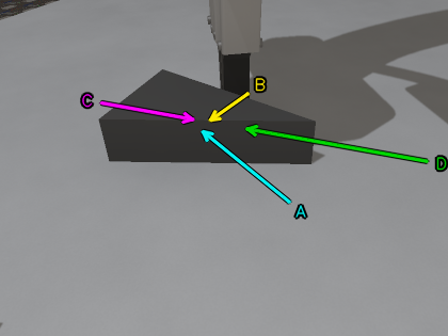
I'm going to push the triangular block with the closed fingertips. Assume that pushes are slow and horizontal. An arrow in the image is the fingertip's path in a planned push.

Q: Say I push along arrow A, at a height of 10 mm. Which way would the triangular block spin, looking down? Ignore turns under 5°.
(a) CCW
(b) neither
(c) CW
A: a
